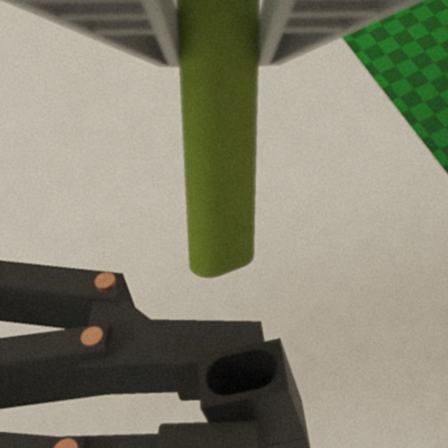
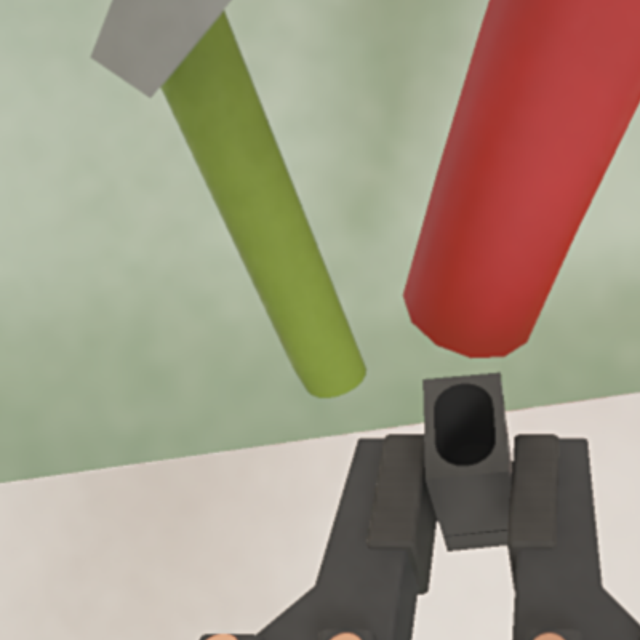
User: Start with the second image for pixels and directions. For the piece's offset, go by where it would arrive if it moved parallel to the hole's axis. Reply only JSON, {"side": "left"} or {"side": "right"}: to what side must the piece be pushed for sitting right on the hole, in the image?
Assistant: {"side": "right"}
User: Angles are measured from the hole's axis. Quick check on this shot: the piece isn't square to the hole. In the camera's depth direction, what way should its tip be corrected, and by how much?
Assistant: Away from the camera, 16°
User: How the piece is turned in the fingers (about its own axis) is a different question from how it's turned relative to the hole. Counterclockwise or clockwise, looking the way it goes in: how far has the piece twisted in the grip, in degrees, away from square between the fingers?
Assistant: counterclockwise, 28 degrees
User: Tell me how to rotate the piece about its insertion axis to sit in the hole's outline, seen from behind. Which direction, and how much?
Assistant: Clockwise, 26 degrees
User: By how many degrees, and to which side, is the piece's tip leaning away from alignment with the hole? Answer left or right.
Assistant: 3 degrees, right
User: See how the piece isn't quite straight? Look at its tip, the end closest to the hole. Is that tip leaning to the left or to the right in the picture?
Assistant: Right
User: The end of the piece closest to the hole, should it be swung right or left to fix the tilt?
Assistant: It should be swung left.
